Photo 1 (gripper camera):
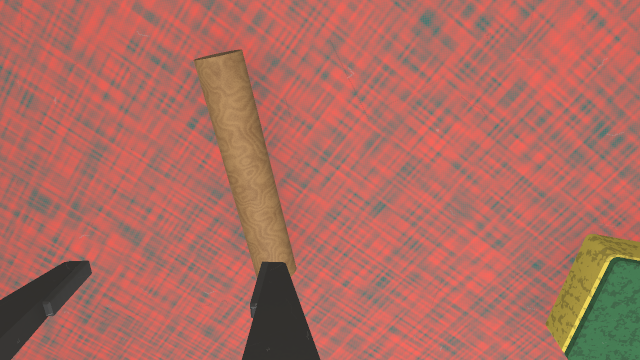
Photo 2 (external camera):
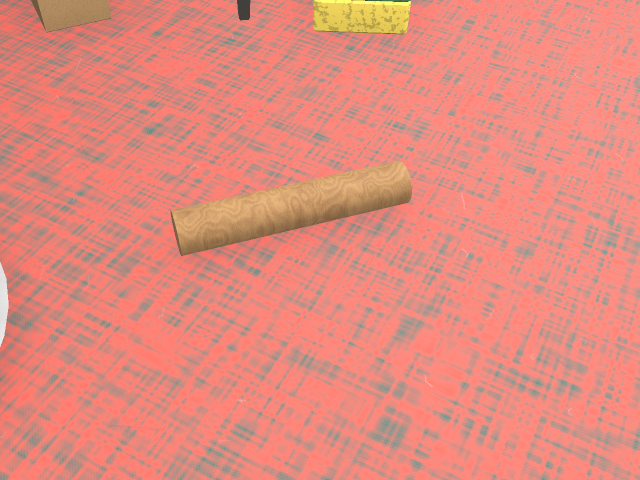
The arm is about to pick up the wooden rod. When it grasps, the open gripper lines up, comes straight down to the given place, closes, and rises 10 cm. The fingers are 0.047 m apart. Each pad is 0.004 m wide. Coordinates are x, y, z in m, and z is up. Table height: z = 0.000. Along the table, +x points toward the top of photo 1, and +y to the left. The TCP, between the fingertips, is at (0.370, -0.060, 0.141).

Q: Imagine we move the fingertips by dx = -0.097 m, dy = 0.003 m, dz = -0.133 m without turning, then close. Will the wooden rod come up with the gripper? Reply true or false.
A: false
